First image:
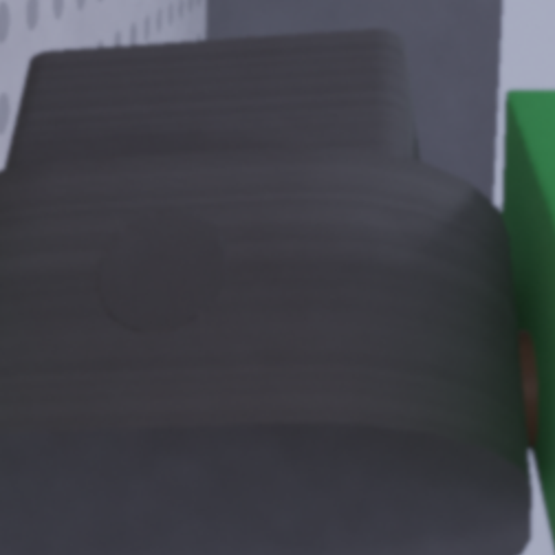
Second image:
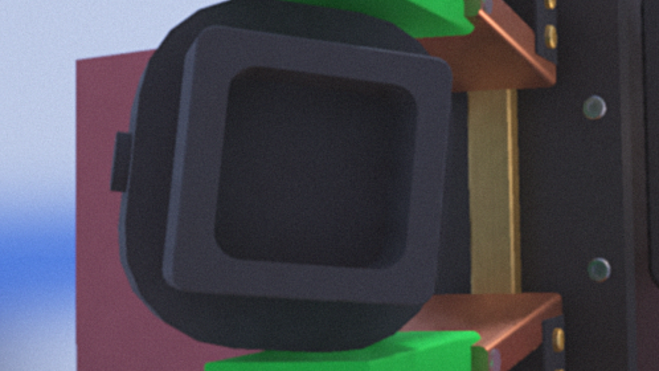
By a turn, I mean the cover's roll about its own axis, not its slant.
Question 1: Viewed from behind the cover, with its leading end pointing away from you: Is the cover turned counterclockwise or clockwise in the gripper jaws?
counterclockwise
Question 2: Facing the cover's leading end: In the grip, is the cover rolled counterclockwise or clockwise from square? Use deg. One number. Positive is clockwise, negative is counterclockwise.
6
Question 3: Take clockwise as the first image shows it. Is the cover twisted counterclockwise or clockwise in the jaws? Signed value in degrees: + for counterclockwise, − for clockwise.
6
